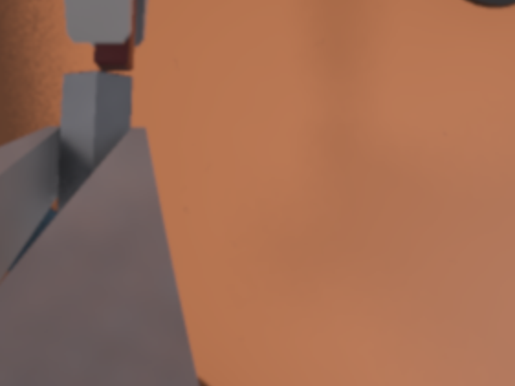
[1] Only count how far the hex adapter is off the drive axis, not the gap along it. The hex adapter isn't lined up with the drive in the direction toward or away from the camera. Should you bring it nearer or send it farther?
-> Nearer
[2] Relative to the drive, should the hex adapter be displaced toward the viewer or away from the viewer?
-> Toward the viewer
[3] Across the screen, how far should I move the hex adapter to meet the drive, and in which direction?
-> 2.6 mm to the right
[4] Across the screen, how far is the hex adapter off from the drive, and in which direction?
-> 2.6 mm to the left
